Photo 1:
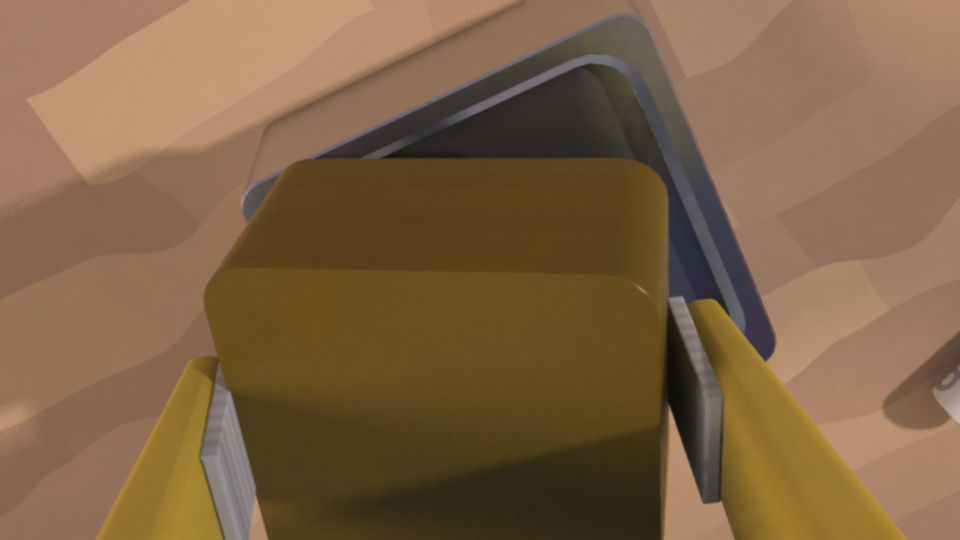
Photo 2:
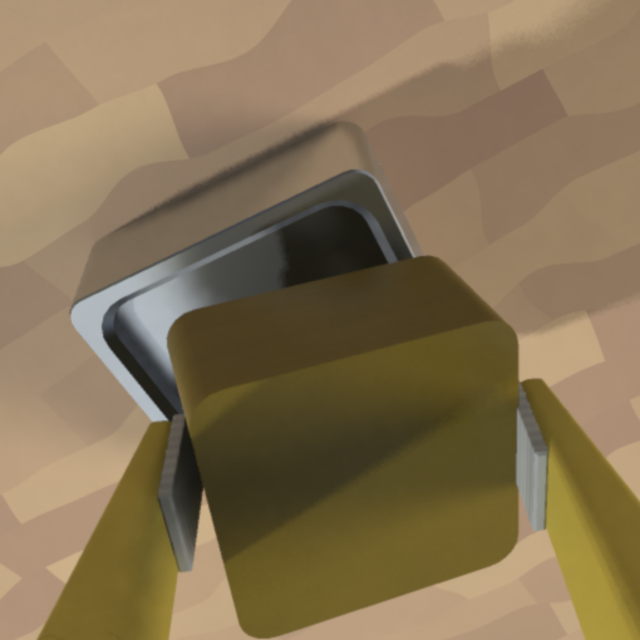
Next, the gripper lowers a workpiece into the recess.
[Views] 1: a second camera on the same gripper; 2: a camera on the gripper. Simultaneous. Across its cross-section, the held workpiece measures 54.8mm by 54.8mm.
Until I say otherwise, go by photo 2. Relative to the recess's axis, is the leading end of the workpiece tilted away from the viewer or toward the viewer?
away

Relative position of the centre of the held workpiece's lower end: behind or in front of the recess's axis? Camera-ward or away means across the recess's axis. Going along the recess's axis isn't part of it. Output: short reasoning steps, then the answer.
Photo 2: leading end at (328, 405), recess at (290, 365)
Photo 1: leading end at (480, 323), recess at (521, 281)
Let g be the gap along the axis, d the offset away from photo 2's camera, and s the offset to the right in photo 2
s ≈ 7.1 mm
In photo 2 it looks 8.3 mm out along the axis: 0.58 g + 0.81 d - 0.03 s = 8.3
In photo 1 it looks 5.2 mm out along the axis: 0.5 g - 0.86 d - 0.11 s = 5.2
Solving: g = 13.5 mm, d = 0.9 mm
Answer: behind

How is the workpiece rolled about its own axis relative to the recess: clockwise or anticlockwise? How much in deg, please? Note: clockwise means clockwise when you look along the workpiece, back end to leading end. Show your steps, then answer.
Across its leading end, its midline runs from (191, 442) to (455, 370)
Matched to the recess, that would run from (209, 477) to (446, 332)
So it's rolled about 20° clockwise
Answer: 20 deg clockwise

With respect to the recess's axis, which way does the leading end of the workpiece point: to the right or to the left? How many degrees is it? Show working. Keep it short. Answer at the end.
Leading end at (328, 405)
20 mm back along its center line: (360, 463)
If it were straight, that would be at (335, 474)
The difference has a component of 25.1 px to the right
At about 5.6 px/mm, that's 25.1 / 5.6 = 4.5 mm
Its back end leans asin(4.5 / 20) = 13° that way, so its leading end points to the left
Answer: 13 deg left

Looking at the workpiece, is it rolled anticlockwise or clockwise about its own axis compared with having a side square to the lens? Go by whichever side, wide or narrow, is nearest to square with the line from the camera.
clockwise

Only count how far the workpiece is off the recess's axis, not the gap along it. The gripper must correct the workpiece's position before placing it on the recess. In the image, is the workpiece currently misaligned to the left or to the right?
To the right

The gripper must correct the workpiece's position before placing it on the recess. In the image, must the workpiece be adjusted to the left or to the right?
To the left
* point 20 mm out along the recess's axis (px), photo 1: (532, 350)
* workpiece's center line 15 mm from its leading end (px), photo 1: (461, 388)
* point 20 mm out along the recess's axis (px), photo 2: (293, 426)
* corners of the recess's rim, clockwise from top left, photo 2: (98, 319), (353, 198), (461, 404), (240, 497)
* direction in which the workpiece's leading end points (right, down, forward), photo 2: [-0.32, -0.48, 0.82]
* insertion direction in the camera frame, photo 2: [-0.10, -0.57, 0.81]
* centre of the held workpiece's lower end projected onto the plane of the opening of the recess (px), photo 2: (324, 365)
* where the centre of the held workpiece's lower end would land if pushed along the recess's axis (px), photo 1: (476, 279)

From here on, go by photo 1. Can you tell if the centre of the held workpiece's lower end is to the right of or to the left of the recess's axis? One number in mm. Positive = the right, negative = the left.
-7.0

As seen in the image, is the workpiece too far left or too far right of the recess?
Too far left
